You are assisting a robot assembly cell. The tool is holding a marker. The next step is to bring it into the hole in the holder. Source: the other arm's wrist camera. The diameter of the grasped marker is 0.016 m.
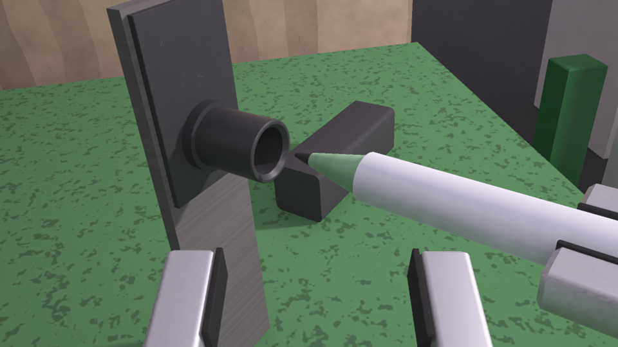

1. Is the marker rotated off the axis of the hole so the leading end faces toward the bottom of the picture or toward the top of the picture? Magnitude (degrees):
Up, 1.7 deg

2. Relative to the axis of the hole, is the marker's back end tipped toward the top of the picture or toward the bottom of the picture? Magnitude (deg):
Down, 1.7 deg

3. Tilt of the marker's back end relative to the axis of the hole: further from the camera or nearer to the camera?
Nearer

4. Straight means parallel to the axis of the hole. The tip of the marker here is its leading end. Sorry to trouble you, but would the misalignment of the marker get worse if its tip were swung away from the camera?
Yes

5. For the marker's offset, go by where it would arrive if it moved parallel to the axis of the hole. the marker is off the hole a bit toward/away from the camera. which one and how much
away, 1.7 mm

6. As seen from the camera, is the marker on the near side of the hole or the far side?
far

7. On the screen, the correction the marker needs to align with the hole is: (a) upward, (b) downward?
(b) downward

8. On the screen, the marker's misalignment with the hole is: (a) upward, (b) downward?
(a) upward

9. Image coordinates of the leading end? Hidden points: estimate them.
(295, 154)

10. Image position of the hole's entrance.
(271, 152)

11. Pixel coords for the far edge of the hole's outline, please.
(284, 155)

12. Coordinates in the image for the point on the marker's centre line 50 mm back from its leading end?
(431, 197)

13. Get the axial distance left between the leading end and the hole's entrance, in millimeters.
8.6 mm

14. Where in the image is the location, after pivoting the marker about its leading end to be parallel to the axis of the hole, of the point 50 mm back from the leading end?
(437, 193)

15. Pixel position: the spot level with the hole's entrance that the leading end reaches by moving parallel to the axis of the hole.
(275, 149)

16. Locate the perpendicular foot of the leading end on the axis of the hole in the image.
(292, 157)

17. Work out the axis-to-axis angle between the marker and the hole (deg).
4.8 deg
